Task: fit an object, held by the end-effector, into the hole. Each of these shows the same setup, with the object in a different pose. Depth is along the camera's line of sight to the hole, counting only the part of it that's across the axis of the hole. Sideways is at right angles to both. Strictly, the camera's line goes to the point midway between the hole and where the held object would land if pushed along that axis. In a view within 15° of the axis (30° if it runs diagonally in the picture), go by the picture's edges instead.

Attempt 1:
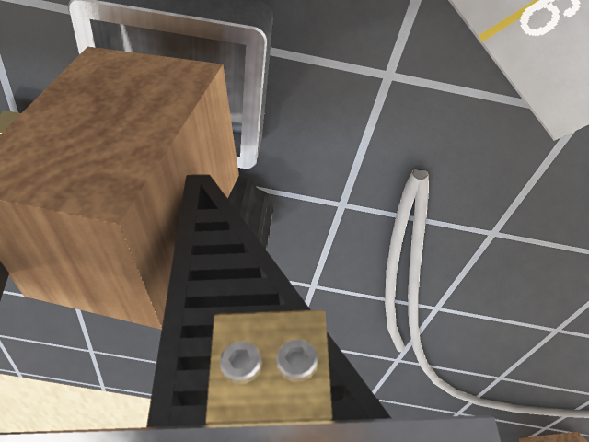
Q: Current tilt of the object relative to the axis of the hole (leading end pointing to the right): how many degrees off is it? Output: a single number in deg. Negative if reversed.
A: 9
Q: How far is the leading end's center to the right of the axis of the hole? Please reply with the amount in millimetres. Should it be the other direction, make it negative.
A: 0.8
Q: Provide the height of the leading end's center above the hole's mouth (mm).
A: 4.6 mm

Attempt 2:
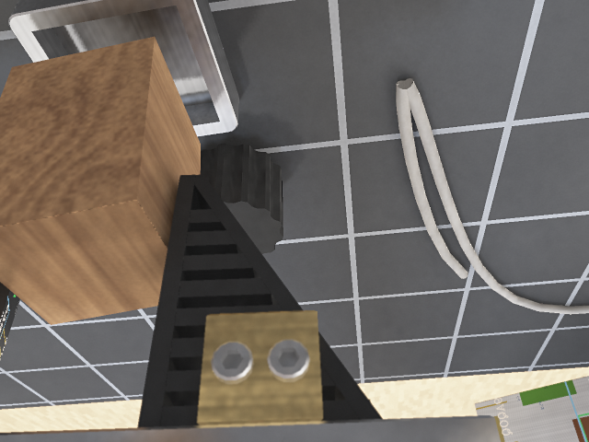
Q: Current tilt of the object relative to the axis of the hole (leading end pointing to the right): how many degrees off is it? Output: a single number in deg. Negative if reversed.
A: -4
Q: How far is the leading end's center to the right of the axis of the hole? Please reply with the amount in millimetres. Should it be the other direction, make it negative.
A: -2.5
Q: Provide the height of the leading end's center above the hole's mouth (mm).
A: 9.1 mm

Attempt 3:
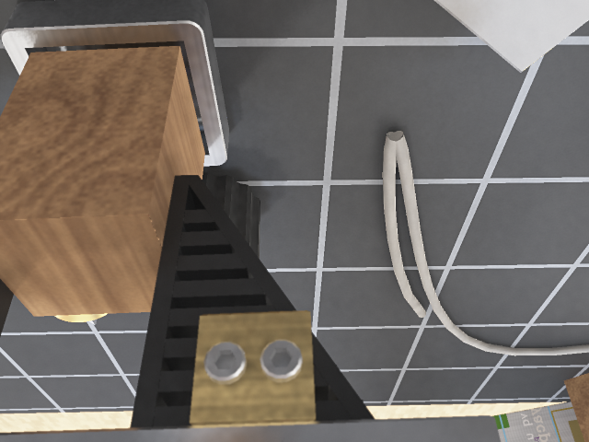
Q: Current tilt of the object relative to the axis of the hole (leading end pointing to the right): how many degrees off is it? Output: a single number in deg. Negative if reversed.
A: 0
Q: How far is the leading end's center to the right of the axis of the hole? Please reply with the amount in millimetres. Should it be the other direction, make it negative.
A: 0.0
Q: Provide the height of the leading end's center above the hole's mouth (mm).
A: 0.2 mm

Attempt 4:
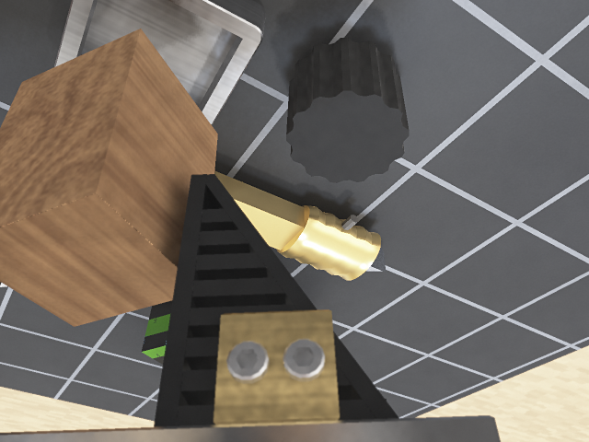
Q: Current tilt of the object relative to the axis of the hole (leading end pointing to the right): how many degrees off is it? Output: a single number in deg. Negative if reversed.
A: -4
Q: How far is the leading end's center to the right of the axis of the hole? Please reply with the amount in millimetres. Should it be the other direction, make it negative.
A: -2.1
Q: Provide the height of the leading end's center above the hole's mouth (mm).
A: 16.2 mm

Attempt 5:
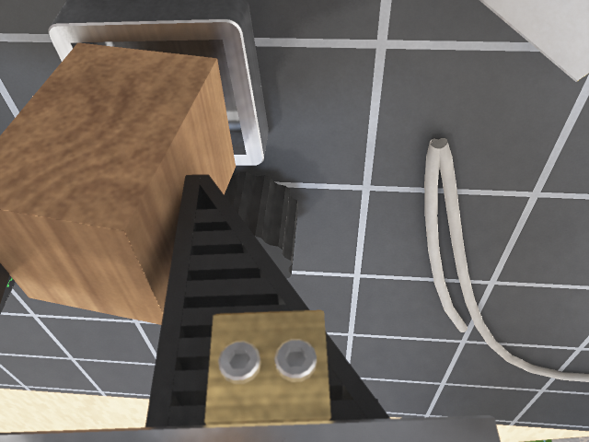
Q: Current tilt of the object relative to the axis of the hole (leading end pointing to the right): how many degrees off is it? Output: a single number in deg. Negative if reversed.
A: 8
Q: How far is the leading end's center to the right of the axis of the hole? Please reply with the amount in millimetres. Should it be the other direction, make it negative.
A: -0.2
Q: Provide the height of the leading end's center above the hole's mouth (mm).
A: 2.5 mm

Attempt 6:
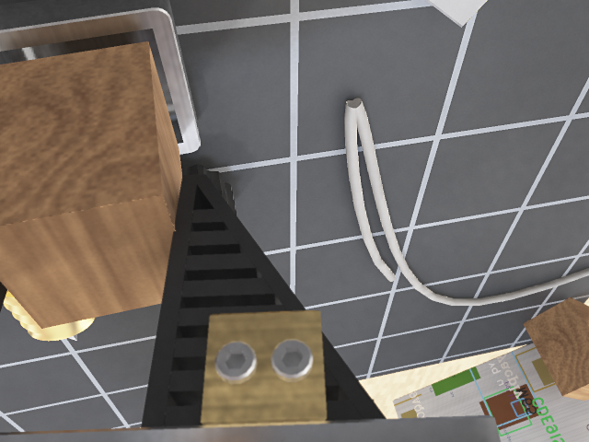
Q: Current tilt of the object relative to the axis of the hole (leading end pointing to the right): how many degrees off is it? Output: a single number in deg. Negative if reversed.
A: 0
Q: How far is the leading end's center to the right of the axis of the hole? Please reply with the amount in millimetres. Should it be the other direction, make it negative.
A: -0.2
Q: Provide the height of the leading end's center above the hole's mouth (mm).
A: 2.9 mm

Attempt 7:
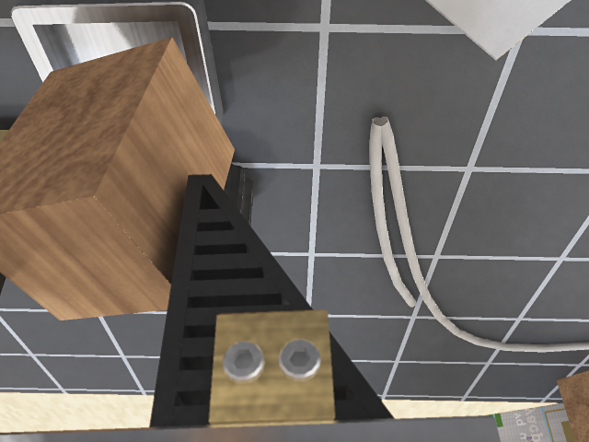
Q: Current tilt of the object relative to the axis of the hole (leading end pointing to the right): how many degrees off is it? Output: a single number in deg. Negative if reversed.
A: 6
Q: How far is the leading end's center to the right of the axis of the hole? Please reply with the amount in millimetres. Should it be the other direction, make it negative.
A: 6.8
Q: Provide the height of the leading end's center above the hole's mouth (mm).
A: 12.2 mm

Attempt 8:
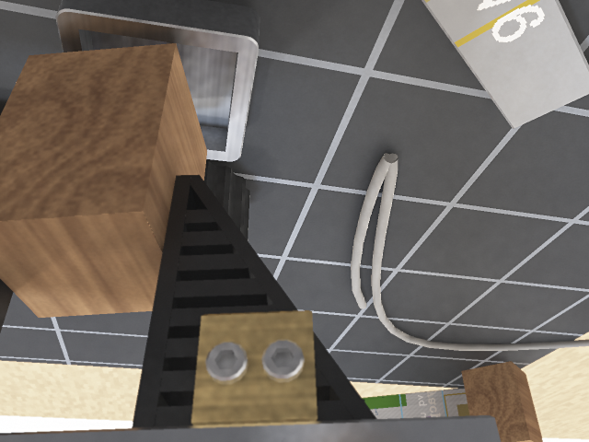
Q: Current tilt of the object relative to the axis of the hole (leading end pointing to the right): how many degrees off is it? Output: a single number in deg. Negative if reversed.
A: 1
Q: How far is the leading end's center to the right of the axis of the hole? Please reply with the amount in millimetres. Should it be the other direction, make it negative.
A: -7.4
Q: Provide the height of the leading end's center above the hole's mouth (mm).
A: 4.4 mm
